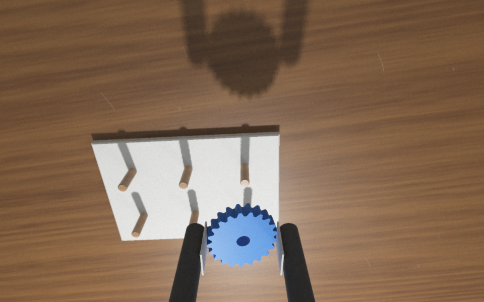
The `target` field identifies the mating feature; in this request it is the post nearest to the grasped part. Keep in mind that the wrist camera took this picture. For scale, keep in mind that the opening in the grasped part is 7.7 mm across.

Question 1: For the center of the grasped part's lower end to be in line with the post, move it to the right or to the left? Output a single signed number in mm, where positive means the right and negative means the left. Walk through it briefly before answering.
Leading end at (240,231), post at (244,183)
Gap along the axis ≈ 43.0 mm
Pushed straight on, it lands at (241,188)
Its miss has a component of 3.8 px to the left
Scale that way ≈ 1.42 px/mm
Offset = 3.8 / 1.42 = 2.7 mm
Answer: 2.7
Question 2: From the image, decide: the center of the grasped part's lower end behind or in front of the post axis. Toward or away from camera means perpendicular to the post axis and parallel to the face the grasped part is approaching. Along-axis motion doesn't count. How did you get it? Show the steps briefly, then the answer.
Leading end at (240,231), post at (244,183)
Gap along the axis ≈ 43.0 mm
Pushed straight on, it lands at (241,188)
Its miss has a component of 5.7 px away from the viewer
Scale that way ≈ 1.18 px/mm
Offset = 5.7 / 1.18 = 4.8 mm
Answer: behind
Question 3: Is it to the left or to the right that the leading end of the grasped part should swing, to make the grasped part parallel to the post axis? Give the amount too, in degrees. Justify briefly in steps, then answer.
Leading end at (240,231)
10 mm back along its center line: (243,243)
If it were straight, that would be at (240,243)
The difference has a component of 3.0 px to the right
At about 1.82 px/mm, that's 3.0 / 1.82 = 1.6 mm
Its back end leans asin(1.6 / 10) = 9° that way, so its leading end points to the left
Answer: right, 9 deg
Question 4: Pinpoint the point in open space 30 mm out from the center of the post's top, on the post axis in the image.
(245,210)
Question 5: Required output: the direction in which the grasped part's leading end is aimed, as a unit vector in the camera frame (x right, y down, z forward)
[-0.17, -0.46, 0.87]
